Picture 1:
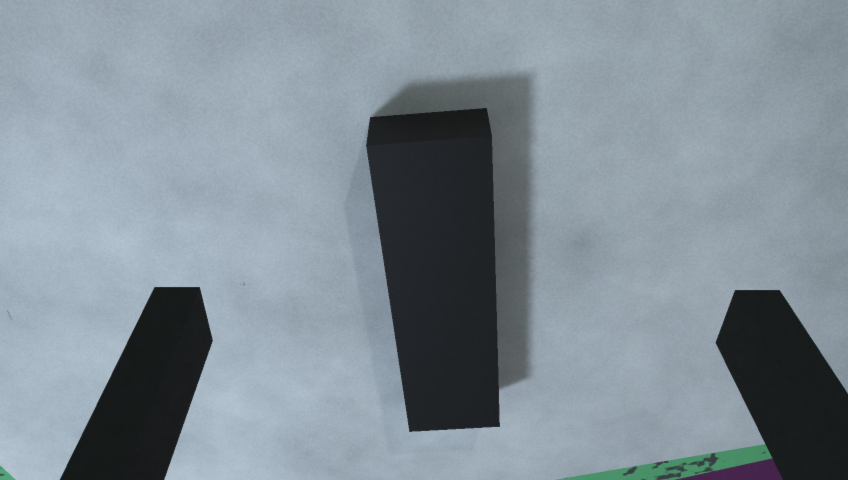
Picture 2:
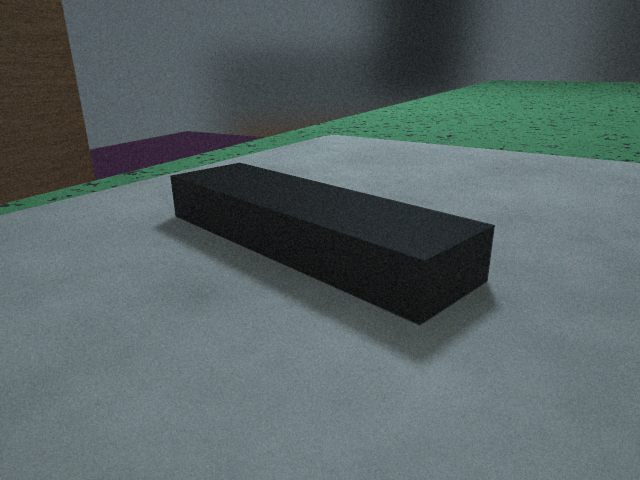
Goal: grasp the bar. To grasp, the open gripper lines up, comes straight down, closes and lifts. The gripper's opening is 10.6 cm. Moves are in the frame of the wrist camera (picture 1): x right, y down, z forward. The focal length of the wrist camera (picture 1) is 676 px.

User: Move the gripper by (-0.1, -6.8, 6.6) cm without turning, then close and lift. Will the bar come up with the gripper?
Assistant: No.

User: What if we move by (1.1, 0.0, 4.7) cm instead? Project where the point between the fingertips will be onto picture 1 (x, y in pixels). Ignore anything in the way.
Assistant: (496, 292)
